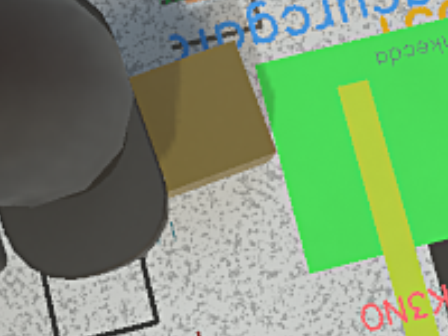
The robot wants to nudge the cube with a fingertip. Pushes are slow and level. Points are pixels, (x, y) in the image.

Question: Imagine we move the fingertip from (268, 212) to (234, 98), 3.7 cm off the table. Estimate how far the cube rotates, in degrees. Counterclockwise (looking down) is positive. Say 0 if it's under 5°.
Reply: 39
